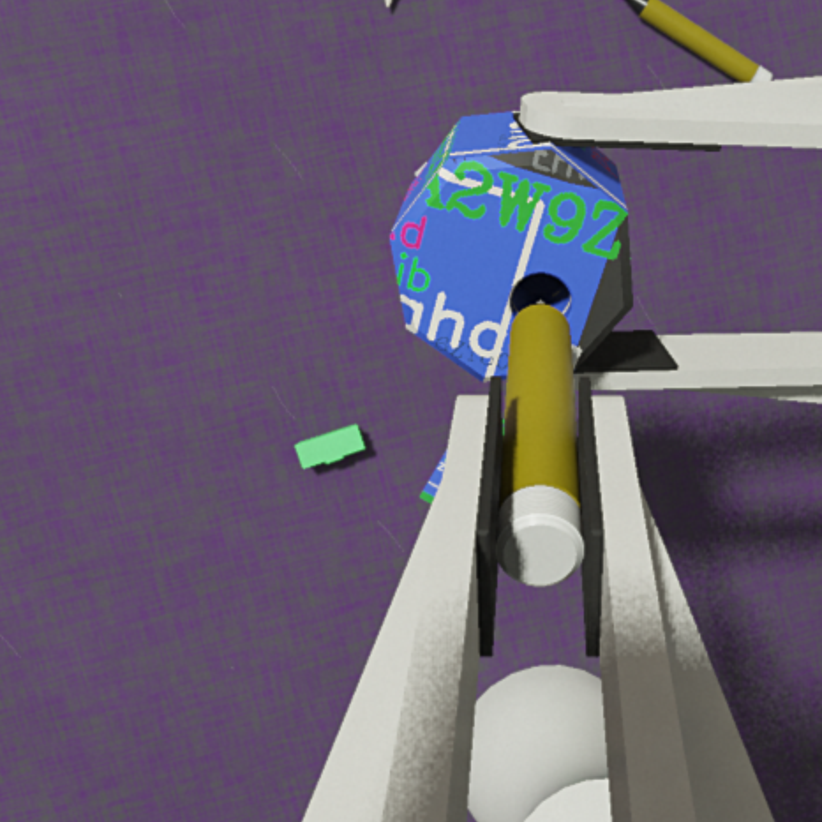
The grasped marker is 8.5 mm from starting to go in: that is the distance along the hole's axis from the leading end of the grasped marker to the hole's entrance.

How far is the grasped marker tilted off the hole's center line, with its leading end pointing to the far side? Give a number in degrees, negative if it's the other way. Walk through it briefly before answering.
Leading end at (540,303)
50 mm back along its center line: (540,422)
If it were straight, that would be at (540,422)
The difference has a component of 0.0 px to the far side
At about 5.63 px/mm, that's 0.0 / 5.63 = 0.0 mm
Its tail end leans asin(0.0 / 50) = 0° that way
Answer: 0
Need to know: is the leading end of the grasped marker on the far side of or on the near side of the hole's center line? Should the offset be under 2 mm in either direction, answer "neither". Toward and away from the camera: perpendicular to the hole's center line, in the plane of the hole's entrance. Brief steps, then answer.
Leading end at (540,303), hole at (540,303)
Gap along the axis ≈ 8.5 mm
Pushed straight in, it lands at (540,288)
Its miss has a component of 15.4 px to the near side
Scale that way ≈ 4.58 px/mm
Offset = 15.4 / 4.58 = 3.4 mm
Answer: near side
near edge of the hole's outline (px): (540,274)
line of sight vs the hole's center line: 22°
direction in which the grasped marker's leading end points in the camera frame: [-0.01, -0.51, 0.86]
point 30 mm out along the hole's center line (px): (540,365)
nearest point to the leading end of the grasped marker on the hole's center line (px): (540,319)
